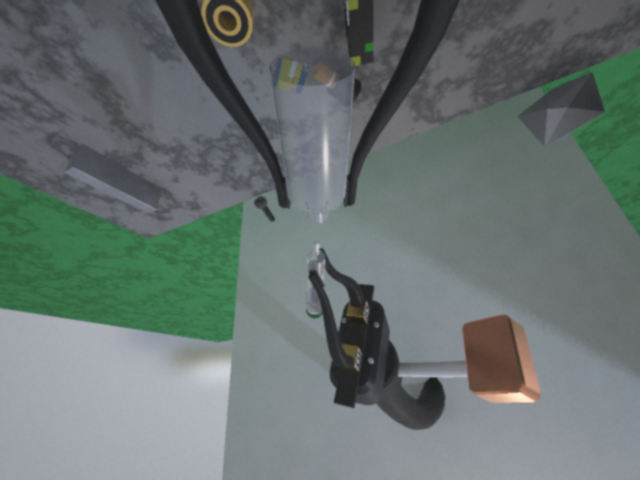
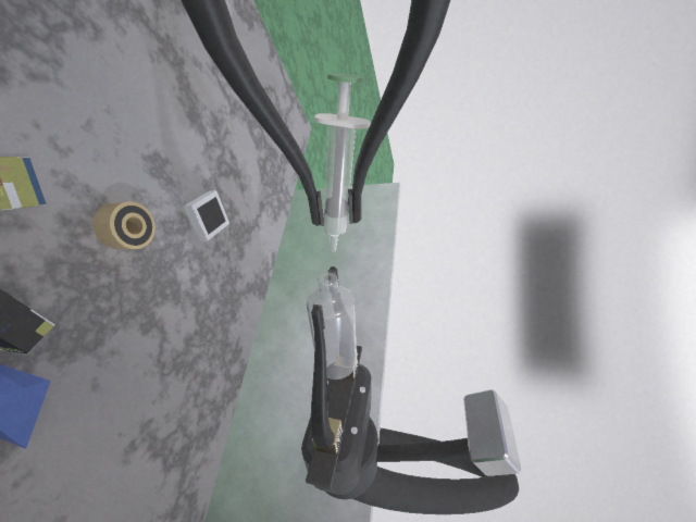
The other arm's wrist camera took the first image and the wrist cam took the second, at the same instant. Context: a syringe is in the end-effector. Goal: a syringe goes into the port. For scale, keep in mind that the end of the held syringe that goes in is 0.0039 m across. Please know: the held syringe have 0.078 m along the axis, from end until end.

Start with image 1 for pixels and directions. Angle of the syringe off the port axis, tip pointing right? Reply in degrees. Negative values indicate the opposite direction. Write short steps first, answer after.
Tip at (316, 242)
50 mm back along its center line: (315, 290)
If it were straight, that would be at (318, 283)
The difference has a component of 3.4 px left
At about 1.39 px/mm, that's 3.4 / 1.39 = 2.4 mm
Its back end leans asin(2.4 / 50) = 3° that way, so its tip points right
Final answer: 3
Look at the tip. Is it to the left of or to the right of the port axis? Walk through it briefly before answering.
Tip at (316, 242), port at (317, 216)
Gap along the axis ≈ 18.9 mm
Pushed straight in, it lands at (315, 222)
Its miss has a component of 1.8 px left
Scale that way ≈ 1.86 px/mm
Offset = 1.8 / 1.86 = 1.0 mm
Final answer: left
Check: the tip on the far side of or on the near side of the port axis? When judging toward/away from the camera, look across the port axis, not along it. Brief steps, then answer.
Image 1: tip at (316, 242), port at (317, 216)
Image 2: tip at (333, 250), port at (327, 278)
Let g be the gap along the axis, d the offset away from image 1's camera, and s the offset to the right in image 1
s ≈ -1.0 mm
In image 1 it looks 15.6 mm out along the axis: 0.66 g - 0.75 d = 15.6
In image 2 it looks 14.1 mm out along the axis: 0.77 g + 0.22 d - 0.6 s = 14.1
Solving: g = 18.8 mm, d = -4.3 mm
Final answer: near side
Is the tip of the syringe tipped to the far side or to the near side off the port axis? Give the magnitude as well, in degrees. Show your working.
Tip at (316, 242)
50 mm back along its center line: (315, 290)
If it were straight, that would be at (318, 283)
The difference has a component of 7.7 px to the near side
At about 1.25 px/mm, that's 7.7 / 1.25 = 6.2 mm
Its back end leans asin(6.2 / 50) = 7° that way, so its tip points to the far side
Final answer: far side, 7°
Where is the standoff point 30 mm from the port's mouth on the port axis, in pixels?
(318, 247)
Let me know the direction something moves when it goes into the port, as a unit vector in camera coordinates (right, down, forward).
[-0.02, -0.59, -0.80]
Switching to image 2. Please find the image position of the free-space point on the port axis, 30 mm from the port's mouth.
(322, 231)
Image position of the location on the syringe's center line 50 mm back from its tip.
(340, 152)
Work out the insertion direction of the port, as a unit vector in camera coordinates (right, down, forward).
[0.04, 0.80, 0.60]
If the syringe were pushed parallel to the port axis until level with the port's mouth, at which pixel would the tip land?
(335, 277)
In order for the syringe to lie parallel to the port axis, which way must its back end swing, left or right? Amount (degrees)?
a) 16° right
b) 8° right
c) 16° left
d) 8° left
d
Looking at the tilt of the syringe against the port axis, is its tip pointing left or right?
left
